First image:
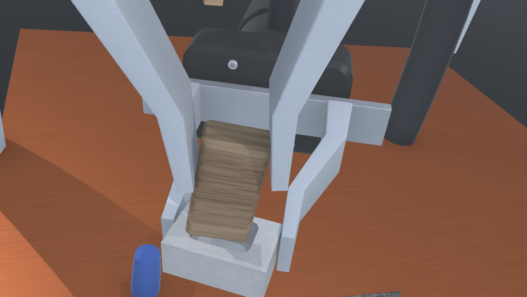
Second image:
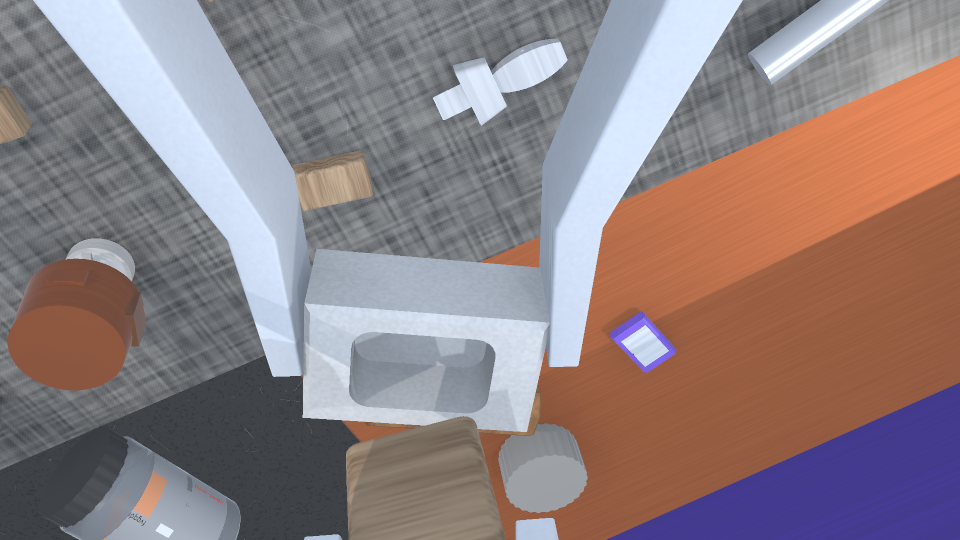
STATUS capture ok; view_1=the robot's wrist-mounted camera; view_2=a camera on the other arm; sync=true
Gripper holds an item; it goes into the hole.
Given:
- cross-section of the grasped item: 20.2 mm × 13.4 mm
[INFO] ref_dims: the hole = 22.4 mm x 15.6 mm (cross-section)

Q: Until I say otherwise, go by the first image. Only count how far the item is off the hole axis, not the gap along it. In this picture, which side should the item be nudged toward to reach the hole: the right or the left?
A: It should be nudged toward the right.
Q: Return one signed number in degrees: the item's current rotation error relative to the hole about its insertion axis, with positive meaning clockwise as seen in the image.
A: -18
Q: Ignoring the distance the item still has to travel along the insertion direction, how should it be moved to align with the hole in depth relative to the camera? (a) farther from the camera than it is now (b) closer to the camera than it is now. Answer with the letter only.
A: a
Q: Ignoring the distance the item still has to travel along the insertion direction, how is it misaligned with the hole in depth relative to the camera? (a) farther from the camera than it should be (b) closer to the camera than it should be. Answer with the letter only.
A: b
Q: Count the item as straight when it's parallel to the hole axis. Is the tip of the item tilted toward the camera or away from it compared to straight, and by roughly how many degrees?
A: Toward the camera, 5°
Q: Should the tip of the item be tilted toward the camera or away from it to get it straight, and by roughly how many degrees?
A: Away from the camera, 5°
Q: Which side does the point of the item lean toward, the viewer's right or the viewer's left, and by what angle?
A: The viewer's left, 8°
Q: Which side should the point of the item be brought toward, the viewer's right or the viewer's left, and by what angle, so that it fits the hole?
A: The viewer's right, 8°
